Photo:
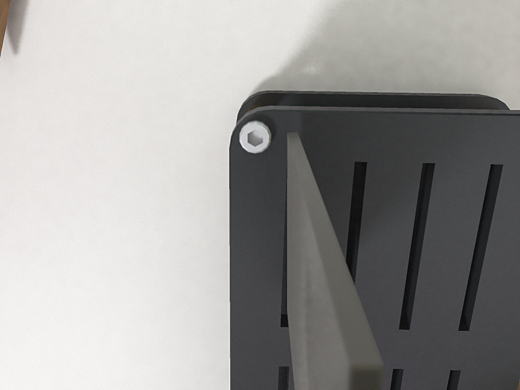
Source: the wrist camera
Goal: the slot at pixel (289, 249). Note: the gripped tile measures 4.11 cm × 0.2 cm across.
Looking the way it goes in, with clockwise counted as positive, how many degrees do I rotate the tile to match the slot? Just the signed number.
+2

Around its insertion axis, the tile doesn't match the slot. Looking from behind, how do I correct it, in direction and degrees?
Clockwise by 2°

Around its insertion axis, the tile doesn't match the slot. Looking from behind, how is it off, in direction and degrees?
Counter-clockwise by 2°

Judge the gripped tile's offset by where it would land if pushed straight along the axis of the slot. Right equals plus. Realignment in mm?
-1.2 mm

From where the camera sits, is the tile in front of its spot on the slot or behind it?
in front

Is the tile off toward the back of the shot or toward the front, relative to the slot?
Toward the front
